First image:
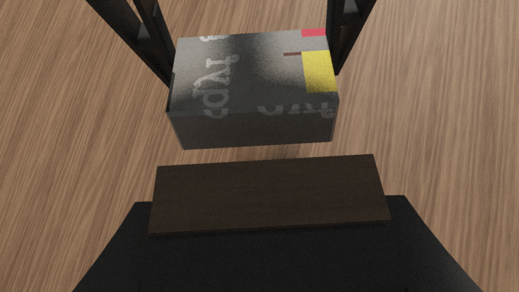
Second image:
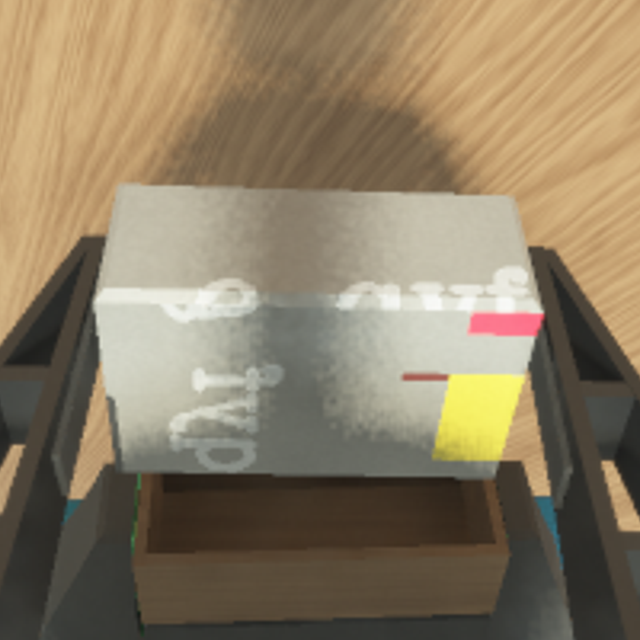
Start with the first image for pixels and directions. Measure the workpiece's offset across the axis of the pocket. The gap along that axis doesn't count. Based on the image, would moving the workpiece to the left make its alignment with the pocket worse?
Yes

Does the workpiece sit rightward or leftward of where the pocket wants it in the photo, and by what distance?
Leftward, 2.3 mm
